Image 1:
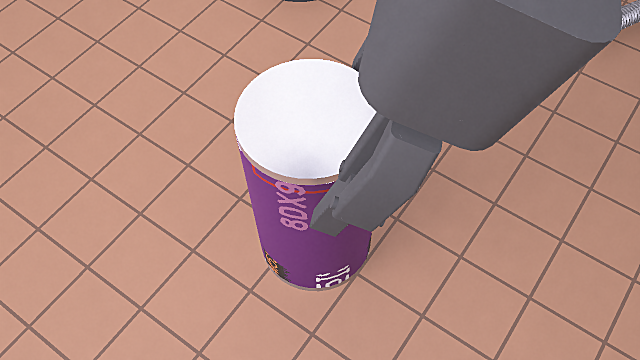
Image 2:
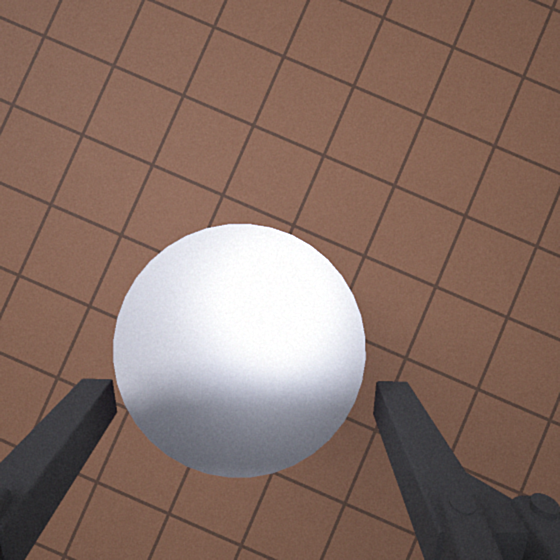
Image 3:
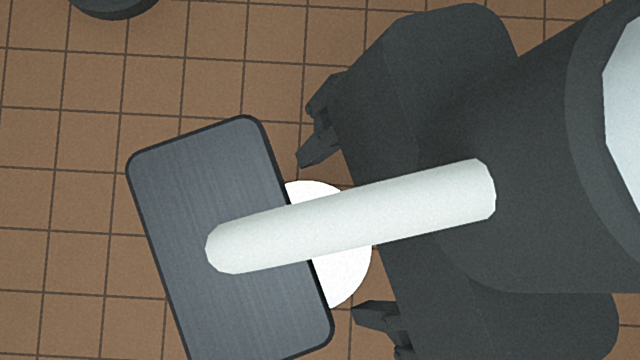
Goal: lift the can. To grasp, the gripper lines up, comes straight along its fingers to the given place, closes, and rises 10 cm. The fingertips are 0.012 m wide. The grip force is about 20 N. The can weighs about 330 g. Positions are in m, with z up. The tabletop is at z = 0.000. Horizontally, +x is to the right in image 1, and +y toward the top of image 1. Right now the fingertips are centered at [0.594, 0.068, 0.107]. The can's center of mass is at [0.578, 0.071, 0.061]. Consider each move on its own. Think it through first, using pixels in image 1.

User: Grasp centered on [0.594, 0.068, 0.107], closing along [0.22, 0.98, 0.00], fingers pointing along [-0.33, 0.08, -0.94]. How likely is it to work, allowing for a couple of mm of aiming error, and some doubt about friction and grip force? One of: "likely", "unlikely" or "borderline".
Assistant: Open fingertips: [327, 212] and [361, 77]
Their height above the table: 0.107 m
Way in: clear.
The fingers overlap it by 0.018 m from their tips.
Width at the pads: 0.061 m
Once gripped, the pads press on it about 20° from head-on.
Weight: about 330 g
Center of mass: [313, 187]
The pads can hold that.
Answer: likely

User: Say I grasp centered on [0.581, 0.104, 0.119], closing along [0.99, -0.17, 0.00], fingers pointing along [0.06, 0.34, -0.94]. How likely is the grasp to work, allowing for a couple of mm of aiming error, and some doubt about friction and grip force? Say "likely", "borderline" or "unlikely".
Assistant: Open fingertips: [237, 53] and [399, 72]
Their height above the table: 0.119 m
Way in: clear.
The fingers overlap it by 0.005 m from their tips.
They meet a corner or a slope.
That's too steep for friction to hold.
Answer: unlikely
